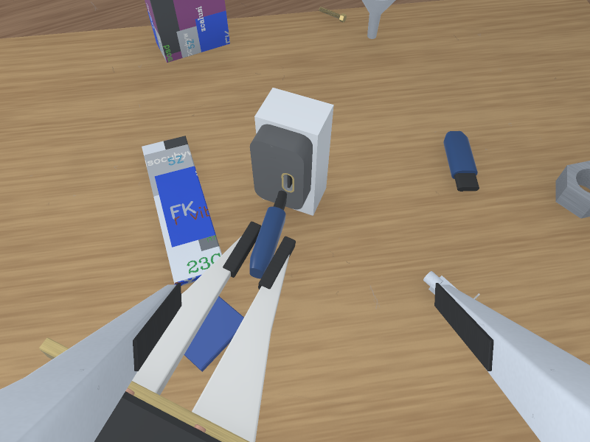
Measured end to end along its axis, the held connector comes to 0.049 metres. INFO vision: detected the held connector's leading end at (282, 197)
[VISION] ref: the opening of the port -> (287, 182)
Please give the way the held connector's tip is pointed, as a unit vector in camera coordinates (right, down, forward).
[0.26, -0.83, 0.50]
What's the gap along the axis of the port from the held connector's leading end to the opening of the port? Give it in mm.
8 mm
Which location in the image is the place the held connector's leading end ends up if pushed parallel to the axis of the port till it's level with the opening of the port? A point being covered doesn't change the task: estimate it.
(287, 187)
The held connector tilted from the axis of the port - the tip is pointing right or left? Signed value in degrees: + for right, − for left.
-7
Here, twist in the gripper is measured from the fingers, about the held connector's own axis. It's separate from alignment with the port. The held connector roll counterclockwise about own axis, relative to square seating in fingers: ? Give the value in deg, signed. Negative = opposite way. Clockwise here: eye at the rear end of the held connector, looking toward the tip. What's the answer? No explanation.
0
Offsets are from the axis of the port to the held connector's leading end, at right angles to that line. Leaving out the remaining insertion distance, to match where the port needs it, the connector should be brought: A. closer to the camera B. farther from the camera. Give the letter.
A
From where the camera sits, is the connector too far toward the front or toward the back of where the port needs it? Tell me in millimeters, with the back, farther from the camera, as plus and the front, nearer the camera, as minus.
+4 mm
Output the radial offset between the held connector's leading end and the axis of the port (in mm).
4 mm
